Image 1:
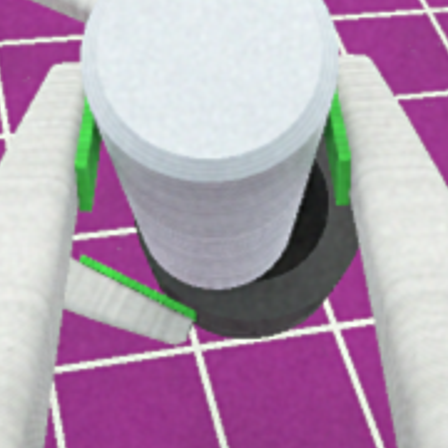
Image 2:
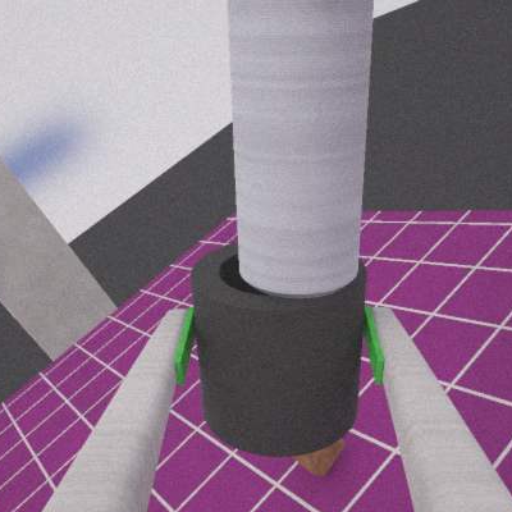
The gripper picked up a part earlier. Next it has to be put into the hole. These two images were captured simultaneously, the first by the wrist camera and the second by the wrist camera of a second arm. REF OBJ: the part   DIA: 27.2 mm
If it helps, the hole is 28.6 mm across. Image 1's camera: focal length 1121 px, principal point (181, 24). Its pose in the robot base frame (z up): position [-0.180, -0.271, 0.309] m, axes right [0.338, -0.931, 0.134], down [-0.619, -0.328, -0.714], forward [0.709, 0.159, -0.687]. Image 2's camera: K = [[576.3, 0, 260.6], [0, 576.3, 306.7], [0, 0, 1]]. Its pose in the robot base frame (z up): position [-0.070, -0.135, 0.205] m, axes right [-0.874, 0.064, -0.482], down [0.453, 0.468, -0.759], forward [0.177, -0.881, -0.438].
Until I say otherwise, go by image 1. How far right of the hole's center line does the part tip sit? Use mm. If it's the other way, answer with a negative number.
-6
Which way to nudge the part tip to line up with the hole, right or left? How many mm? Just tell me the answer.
6 mm right
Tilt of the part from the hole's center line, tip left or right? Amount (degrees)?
0 deg
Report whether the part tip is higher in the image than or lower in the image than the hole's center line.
lower
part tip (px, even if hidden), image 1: (216, 213)
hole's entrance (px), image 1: (249, 200)
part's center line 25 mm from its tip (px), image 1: (214, 183)
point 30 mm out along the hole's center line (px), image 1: (252, 162)
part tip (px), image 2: (298, 275)
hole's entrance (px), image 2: (278, 268)
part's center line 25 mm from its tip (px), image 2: (298, 168)
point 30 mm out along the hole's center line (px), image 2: (276, 141)
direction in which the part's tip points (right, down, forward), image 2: [0.02, 0.88, 0.47]
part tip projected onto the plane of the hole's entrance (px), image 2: (298, 276)
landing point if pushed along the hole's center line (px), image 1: (216, 213)
